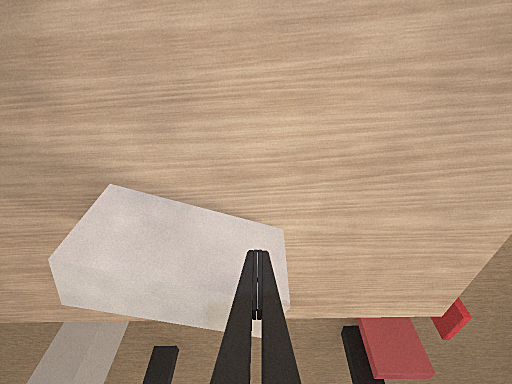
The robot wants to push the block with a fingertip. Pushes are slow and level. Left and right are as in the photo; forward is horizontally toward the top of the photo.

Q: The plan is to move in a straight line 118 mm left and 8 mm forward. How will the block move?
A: It slides along with almost no turn.

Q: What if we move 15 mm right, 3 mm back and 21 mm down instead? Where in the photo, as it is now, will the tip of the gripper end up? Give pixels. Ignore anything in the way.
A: (283, 228)

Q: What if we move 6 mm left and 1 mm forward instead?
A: (245, 254)

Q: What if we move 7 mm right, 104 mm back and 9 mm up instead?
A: (266, 352)
